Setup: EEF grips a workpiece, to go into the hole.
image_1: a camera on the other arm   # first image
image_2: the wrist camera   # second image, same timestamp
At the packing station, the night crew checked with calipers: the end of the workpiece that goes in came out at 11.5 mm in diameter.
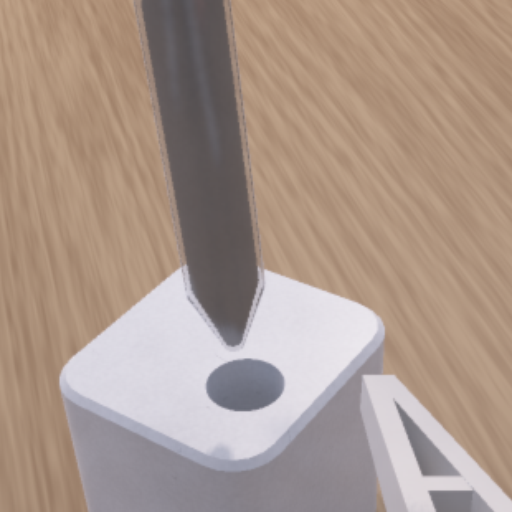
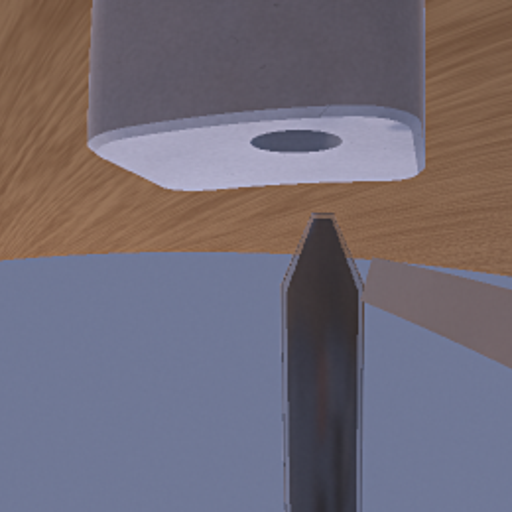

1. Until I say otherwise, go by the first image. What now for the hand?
Tilt the workpiece's tail end 3 degrees right and 4 degrees to the near side, pivoting on its tip. Move the workpiece 1.2 mm right and 3.9 mm to the far side. Then slide it straight in.
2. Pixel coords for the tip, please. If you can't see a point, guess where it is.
[234, 346]
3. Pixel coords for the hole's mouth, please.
[245, 384]
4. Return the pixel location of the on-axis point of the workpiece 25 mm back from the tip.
[211, 195]
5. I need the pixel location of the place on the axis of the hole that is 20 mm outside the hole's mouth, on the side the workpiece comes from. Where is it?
[238, 281]
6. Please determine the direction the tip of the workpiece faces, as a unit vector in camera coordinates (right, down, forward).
[0.14, 0.76, 0.63]
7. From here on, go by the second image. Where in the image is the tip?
[322, 213]
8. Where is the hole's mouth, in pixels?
[296, 141]
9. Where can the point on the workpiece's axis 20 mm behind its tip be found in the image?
[322, 352]
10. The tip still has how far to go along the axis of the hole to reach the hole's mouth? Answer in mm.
11.2 mm
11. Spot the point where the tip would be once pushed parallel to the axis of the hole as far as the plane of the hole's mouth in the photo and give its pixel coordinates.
[322, 137]
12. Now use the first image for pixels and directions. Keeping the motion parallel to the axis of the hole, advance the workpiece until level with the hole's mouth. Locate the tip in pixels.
[238, 401]
